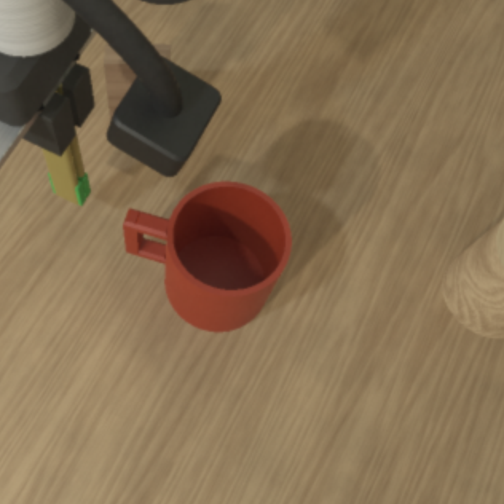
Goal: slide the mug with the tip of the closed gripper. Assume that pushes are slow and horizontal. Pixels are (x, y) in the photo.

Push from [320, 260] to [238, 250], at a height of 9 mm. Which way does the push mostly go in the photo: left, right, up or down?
left

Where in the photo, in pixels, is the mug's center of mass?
[211, 261]

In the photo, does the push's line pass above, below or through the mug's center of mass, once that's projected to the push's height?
Above it

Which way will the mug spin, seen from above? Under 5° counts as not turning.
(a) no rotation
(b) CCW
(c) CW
b
